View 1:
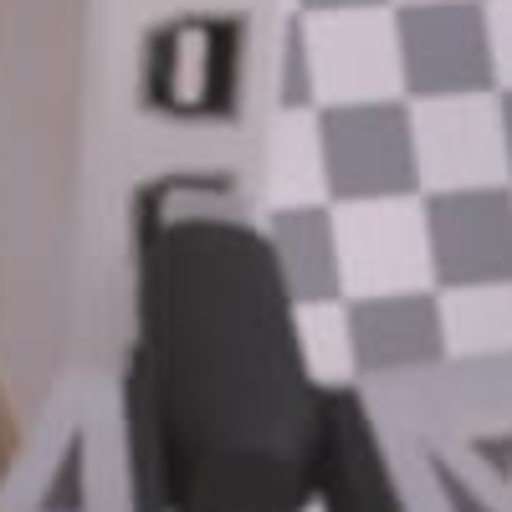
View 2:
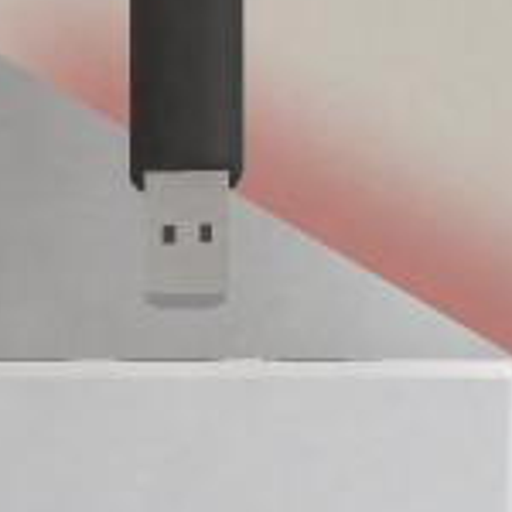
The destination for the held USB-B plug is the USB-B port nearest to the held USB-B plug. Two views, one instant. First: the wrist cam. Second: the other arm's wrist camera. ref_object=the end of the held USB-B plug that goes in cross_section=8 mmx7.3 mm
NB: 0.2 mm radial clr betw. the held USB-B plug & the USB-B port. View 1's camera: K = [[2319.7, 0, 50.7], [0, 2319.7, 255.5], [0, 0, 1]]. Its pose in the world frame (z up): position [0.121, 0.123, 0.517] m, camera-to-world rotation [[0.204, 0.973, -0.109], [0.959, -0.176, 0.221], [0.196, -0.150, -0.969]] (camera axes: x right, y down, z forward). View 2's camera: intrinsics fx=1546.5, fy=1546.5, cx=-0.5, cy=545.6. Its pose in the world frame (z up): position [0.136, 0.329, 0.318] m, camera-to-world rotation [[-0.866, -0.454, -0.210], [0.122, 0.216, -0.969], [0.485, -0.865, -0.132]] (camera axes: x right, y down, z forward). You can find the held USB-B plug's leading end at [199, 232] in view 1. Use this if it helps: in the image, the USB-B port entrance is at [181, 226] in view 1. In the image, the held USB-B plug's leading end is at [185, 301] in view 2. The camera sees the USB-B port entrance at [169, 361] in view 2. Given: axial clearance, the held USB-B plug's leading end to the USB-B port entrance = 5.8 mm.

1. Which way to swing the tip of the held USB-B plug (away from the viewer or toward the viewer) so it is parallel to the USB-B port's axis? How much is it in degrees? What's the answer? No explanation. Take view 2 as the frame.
11.1 degrees away
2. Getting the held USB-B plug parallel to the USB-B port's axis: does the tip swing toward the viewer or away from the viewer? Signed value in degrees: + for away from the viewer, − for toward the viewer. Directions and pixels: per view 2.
11.1
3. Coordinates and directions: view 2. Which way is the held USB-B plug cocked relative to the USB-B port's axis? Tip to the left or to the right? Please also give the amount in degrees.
0.6 degrees right
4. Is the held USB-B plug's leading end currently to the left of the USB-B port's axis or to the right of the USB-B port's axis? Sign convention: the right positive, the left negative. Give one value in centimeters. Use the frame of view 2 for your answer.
0.15
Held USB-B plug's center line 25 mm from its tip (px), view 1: [217, 342]
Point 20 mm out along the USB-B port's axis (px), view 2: [171, 152]
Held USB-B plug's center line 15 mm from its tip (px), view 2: [186, 150]
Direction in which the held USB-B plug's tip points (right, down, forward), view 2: [-0.01, 1.00, -0.06]
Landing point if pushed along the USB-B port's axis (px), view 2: [185, 361]
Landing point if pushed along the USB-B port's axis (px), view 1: [183, 210]
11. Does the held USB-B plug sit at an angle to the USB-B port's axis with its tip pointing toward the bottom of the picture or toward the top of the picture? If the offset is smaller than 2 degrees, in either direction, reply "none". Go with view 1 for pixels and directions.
none
